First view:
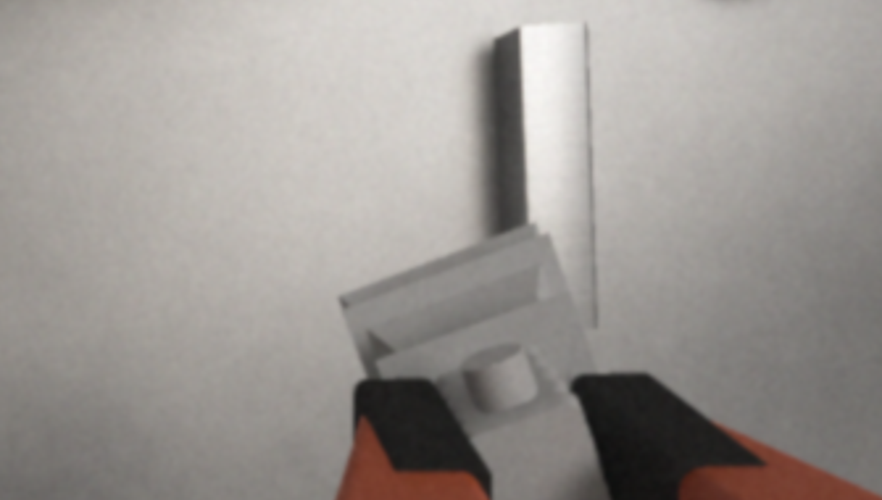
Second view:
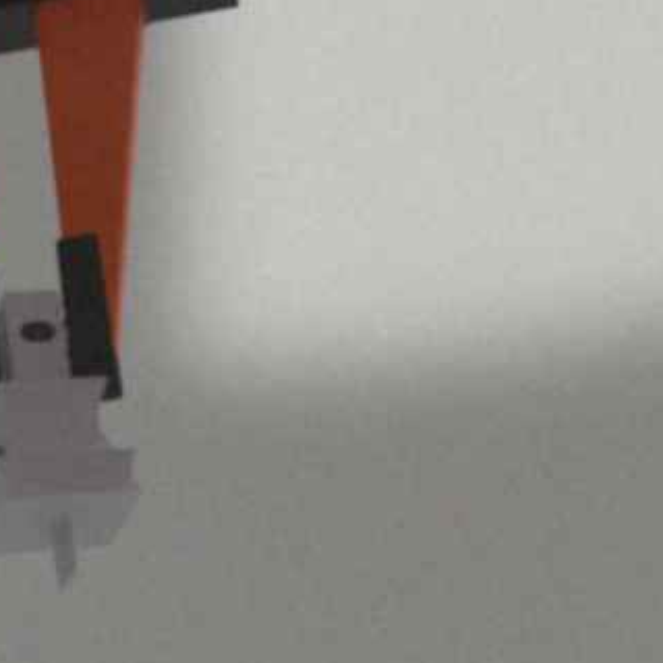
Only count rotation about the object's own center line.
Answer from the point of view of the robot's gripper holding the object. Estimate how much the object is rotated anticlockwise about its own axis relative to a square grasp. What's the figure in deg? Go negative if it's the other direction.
+20

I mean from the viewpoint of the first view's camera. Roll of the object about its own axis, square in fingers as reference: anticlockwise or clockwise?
anticlockwise

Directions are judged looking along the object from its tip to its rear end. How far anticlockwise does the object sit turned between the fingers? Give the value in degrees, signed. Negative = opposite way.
-20
